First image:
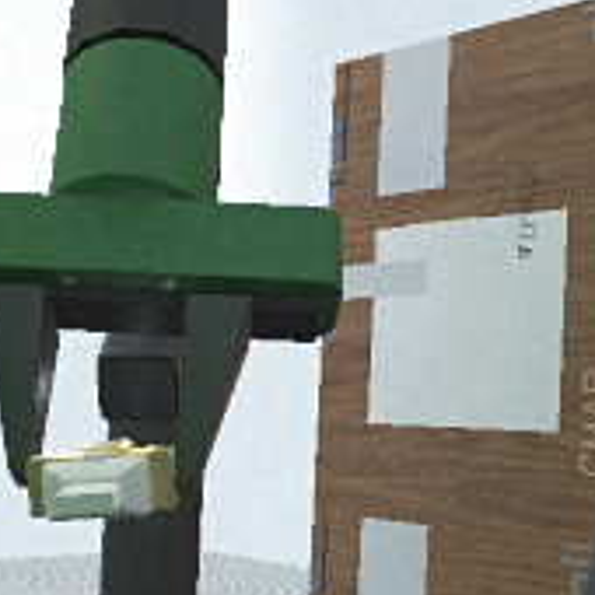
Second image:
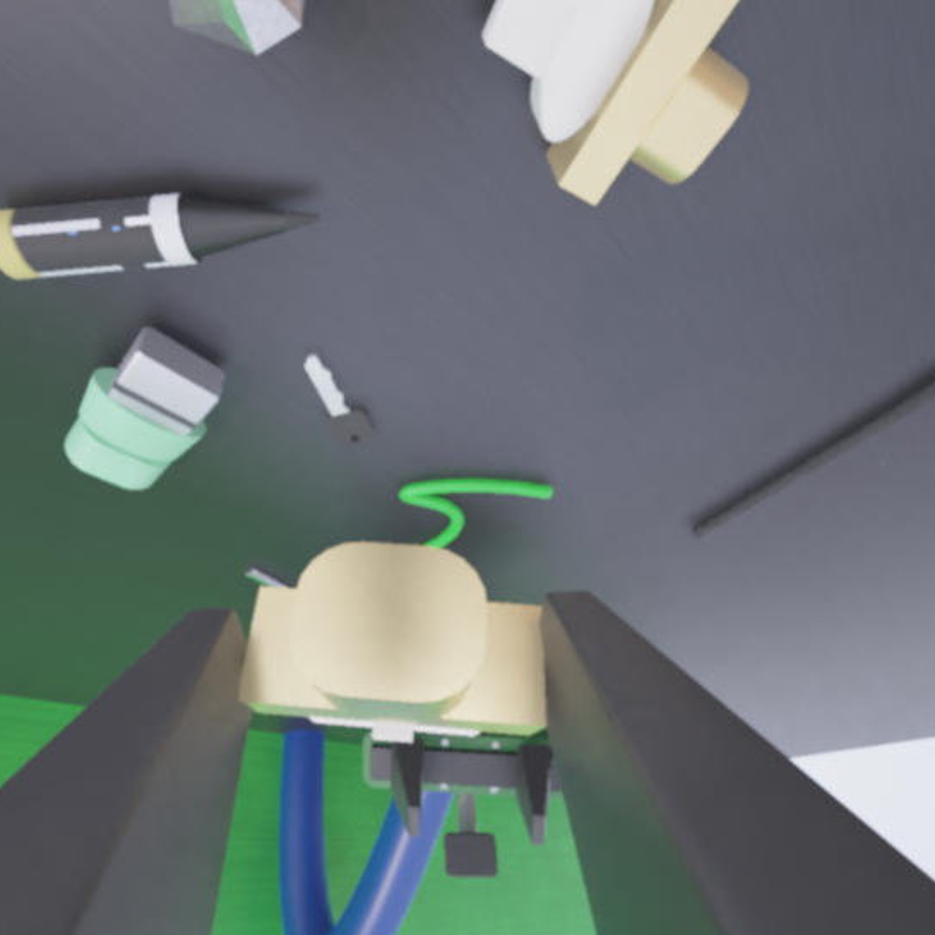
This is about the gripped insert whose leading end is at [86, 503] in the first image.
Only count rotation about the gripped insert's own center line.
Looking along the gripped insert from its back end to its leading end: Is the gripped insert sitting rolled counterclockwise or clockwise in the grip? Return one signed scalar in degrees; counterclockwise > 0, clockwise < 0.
-7

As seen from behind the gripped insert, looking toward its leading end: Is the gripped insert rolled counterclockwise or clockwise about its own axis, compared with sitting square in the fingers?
Clockwise

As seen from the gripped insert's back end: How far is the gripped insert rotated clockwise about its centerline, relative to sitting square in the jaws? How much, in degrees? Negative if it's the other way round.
7
